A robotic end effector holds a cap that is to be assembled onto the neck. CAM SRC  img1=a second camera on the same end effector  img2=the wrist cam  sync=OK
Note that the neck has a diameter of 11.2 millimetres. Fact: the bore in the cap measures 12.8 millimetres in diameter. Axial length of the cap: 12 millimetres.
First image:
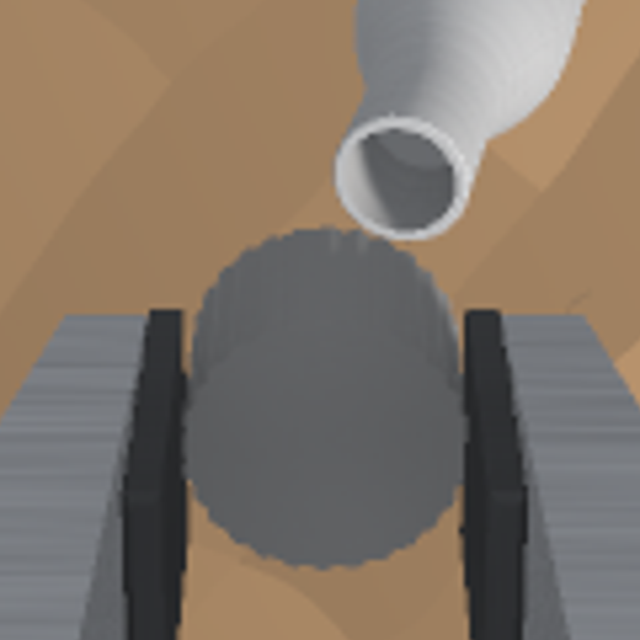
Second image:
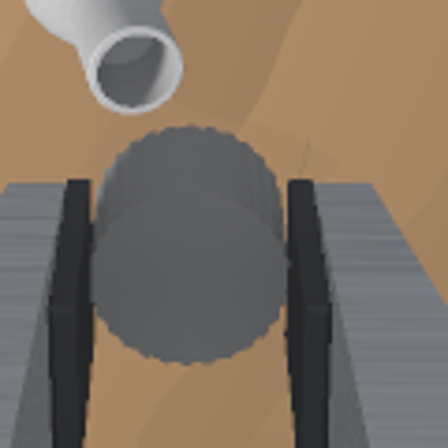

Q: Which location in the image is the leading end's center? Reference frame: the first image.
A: (325, 345)
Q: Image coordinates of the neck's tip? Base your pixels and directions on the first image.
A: (399, 180)
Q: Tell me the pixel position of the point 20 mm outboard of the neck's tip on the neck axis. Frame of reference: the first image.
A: (347, 309)
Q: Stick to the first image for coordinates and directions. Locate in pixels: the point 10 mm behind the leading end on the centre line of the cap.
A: (325, 431)
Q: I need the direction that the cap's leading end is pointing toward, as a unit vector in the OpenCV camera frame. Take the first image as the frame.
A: [0.00, -0.30, 0.95]
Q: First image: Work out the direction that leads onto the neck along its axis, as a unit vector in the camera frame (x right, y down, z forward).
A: [0.22, -0.30, 0.93]
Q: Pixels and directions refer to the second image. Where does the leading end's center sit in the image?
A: (189, 208)
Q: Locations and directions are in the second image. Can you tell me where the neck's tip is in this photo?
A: (136, 71)
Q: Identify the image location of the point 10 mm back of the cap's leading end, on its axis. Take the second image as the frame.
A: (189, 268)
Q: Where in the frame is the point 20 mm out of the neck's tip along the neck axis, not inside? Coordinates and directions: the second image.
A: (173, 158)
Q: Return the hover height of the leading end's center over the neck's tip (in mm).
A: 27.1
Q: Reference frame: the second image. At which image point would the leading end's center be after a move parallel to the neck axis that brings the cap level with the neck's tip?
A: (137, 82)
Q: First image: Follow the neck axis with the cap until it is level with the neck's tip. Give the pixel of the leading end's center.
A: (399, 164)
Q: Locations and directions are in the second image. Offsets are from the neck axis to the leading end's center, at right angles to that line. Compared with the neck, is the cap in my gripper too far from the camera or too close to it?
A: It's too far from the camera.
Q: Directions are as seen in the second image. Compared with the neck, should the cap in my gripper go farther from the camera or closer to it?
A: It should go closer to the camera.
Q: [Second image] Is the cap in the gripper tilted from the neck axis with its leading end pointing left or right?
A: Right
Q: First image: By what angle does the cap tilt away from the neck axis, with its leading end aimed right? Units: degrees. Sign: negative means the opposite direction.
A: -12
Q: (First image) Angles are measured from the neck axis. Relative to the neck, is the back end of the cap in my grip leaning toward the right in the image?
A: Yes
